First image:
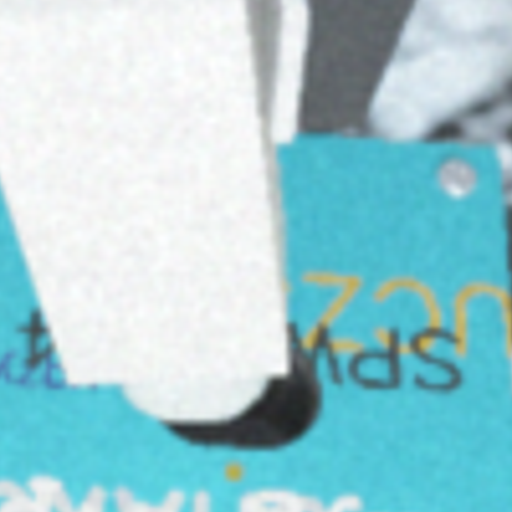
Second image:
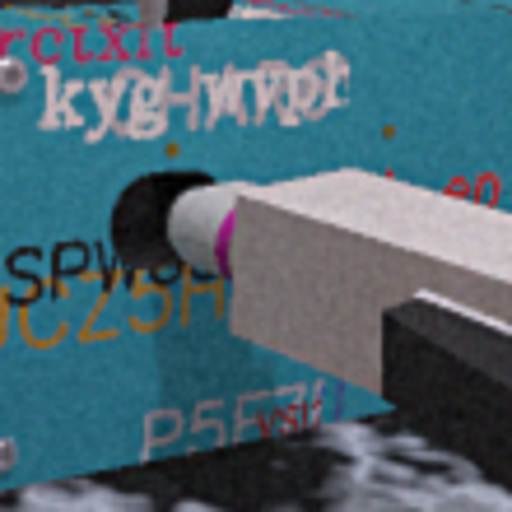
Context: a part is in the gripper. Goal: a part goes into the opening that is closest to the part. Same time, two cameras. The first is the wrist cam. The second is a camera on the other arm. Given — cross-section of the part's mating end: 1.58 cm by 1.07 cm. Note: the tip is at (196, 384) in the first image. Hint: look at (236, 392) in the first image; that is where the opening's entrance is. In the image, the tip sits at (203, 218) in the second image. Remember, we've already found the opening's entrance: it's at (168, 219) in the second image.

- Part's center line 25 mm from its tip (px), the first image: (169, 253)
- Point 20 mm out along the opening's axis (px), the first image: (248, 293)
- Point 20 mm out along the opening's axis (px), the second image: (255, 258)
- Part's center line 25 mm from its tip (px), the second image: (337, 264)
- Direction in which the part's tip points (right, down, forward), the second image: [-0.55, -0.26, 0.79]
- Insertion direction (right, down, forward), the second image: [-0.44, -0.27, 0.86]
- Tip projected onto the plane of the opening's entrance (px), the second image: (195, 214)
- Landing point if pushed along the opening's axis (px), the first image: (196, 392)
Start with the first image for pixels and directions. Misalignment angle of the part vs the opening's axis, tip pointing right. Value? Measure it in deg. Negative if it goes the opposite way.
8
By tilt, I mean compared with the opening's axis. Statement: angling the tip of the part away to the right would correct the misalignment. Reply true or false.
false
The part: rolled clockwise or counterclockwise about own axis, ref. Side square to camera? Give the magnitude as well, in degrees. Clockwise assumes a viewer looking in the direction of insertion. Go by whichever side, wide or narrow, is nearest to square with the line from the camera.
Clockwise, 11 degrees
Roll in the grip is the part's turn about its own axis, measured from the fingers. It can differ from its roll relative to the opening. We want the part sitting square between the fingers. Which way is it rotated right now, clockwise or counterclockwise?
Right now it's rotated clockwise, by 6°.
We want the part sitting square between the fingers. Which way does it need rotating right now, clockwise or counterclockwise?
It needs rotating counterclockwise, by 6°.
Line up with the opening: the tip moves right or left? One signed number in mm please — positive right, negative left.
4
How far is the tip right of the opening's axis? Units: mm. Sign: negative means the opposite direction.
-4
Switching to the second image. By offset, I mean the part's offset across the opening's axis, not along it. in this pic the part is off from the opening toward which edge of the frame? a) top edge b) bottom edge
a
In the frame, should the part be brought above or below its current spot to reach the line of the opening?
Below
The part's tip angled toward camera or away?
toward
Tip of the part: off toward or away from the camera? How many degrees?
Toward, 7°
